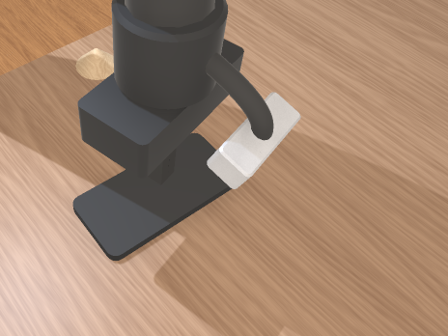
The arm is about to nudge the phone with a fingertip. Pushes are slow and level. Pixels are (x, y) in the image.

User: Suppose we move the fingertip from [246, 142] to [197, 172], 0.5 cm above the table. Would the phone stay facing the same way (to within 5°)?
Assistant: Yes
